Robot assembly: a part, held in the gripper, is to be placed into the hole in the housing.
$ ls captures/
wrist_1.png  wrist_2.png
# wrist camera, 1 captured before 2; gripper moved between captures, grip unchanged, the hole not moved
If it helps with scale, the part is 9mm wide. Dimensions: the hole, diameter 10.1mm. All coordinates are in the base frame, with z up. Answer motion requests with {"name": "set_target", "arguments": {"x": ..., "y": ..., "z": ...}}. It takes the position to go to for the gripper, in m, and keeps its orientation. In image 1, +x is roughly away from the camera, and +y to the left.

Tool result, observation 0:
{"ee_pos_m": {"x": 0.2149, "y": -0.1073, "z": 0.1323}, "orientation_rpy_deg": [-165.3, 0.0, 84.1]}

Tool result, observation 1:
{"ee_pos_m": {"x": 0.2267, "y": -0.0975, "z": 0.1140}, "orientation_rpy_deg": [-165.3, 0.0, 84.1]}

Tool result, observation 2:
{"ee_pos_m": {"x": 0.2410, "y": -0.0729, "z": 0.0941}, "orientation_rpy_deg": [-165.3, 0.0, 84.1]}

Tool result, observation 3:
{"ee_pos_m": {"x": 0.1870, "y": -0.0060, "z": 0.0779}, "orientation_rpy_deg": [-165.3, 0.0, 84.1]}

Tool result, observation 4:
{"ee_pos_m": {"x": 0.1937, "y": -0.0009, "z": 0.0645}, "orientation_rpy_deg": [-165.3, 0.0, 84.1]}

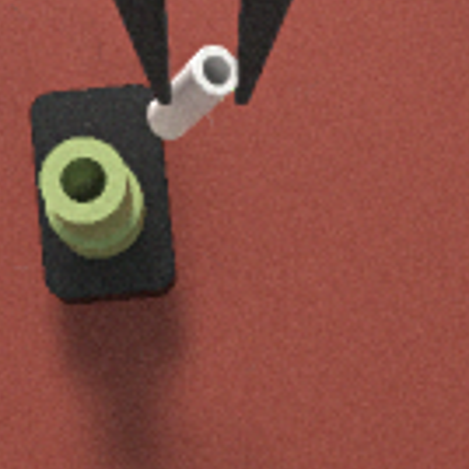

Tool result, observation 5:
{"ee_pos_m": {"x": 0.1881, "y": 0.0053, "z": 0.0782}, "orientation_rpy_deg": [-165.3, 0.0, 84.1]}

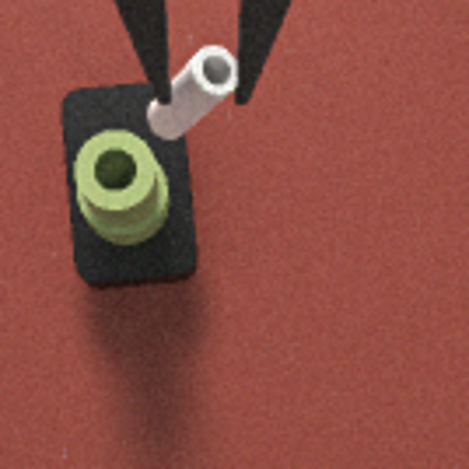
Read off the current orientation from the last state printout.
[-165.3, 0.0, 84.1]
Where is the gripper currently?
{"x": 0.1881, "y": 0.0053, "z": 0.0782}
